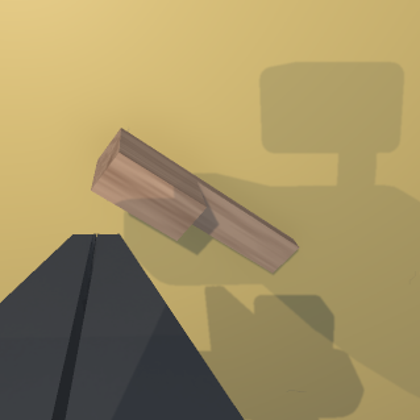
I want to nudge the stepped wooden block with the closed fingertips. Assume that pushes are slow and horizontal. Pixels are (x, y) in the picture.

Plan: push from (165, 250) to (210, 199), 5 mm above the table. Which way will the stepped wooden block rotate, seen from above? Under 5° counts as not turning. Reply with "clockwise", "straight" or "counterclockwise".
counterclockwise
